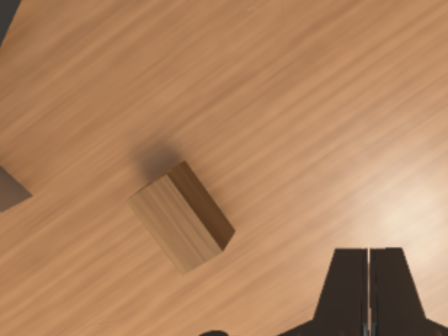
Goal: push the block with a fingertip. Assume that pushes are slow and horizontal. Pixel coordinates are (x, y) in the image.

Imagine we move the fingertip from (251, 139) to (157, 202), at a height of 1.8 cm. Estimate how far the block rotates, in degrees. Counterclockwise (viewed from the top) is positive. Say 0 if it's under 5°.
54

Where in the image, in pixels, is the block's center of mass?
(183, 216)

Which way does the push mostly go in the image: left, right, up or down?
left
